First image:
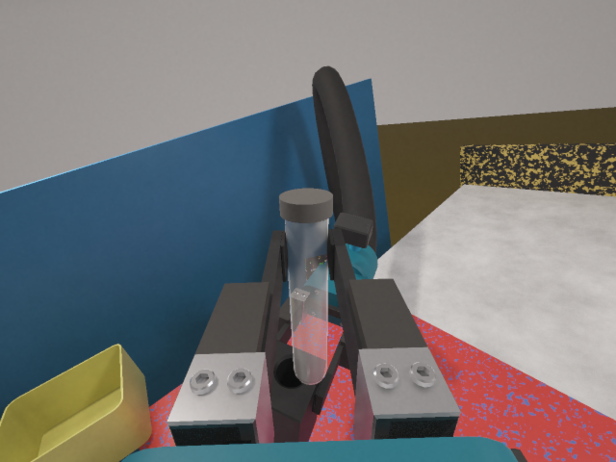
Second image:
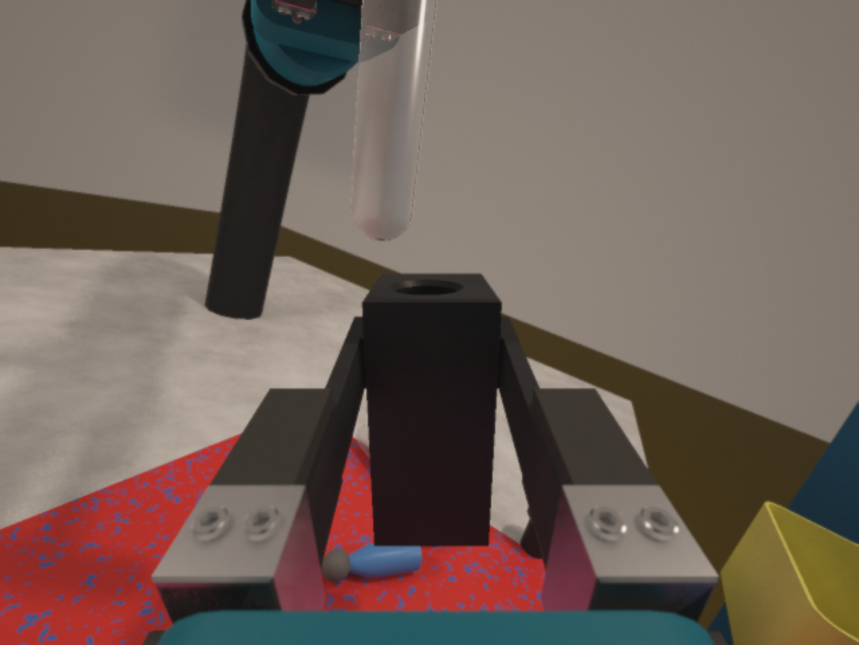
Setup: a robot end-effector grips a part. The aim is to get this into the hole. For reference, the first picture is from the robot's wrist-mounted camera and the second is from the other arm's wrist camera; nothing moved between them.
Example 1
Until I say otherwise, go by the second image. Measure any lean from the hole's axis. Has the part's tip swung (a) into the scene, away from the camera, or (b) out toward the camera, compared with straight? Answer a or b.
a

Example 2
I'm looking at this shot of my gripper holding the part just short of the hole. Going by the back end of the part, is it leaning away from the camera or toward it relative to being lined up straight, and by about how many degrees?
Toward the camera, 7°

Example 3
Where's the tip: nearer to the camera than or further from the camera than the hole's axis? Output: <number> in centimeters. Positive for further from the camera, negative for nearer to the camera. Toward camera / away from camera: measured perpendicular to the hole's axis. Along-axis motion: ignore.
0.9

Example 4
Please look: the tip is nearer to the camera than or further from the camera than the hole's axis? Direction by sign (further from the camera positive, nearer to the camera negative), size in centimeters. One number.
0.9

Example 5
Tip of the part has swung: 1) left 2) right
1

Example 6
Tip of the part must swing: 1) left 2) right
2
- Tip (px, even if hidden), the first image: (310, 377)
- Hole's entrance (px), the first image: (291, 370)
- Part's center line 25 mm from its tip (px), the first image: (310, 349)
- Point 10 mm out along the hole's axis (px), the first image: (292, 362)
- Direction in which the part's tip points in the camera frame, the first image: [0.02, 0.91, 0.41]
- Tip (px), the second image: (379, 239)
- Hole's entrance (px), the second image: (426, 286)
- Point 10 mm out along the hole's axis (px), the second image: (426, 258)
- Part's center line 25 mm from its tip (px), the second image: (385, 167)
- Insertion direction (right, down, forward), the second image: [0.00, 0.96, 0.29]
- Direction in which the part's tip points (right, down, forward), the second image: [-0.13, 0.91, 0.39]
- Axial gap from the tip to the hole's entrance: 1.6 cm
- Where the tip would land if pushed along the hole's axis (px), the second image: (381, 282)
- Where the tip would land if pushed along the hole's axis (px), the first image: (309, 389)

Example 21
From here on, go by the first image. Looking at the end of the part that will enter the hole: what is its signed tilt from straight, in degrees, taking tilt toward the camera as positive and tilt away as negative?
8°

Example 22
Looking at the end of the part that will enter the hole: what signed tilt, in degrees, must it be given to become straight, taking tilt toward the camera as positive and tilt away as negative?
-8°
